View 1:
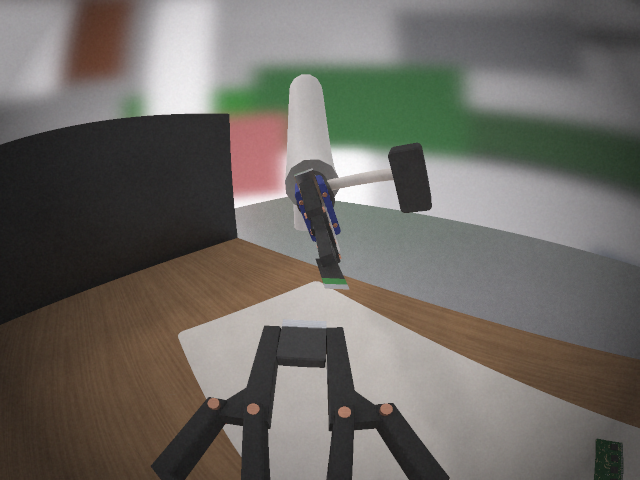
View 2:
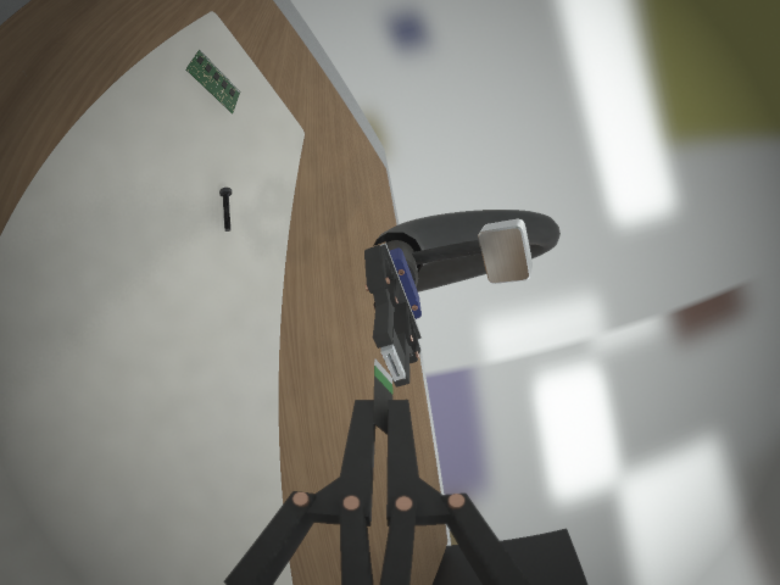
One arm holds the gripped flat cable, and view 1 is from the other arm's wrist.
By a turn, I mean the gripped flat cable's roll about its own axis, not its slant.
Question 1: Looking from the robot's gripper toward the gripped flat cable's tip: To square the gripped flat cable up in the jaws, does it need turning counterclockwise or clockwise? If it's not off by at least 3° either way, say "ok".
clockwise
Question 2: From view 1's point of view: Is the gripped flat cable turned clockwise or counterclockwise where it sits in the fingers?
clockwise
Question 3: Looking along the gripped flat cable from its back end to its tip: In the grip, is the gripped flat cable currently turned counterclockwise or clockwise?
counterclockwise
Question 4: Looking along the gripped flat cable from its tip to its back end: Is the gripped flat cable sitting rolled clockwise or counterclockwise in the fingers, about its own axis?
clockwise
